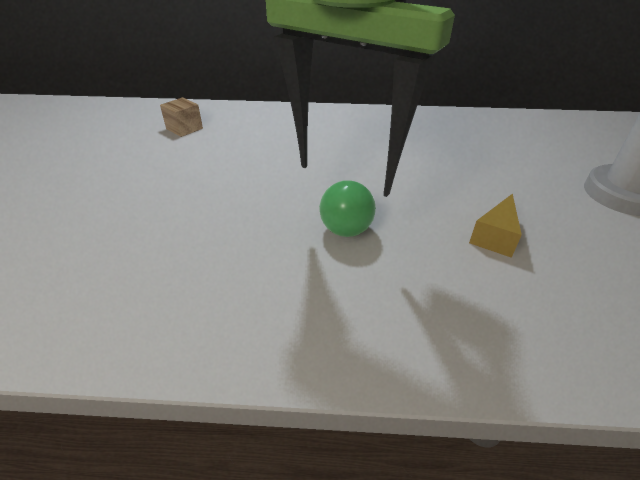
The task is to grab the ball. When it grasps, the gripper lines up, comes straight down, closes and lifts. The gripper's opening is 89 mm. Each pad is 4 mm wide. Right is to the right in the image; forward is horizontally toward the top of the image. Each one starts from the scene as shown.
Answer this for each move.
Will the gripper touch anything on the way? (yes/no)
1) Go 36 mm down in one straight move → no
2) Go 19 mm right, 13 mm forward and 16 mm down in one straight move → no
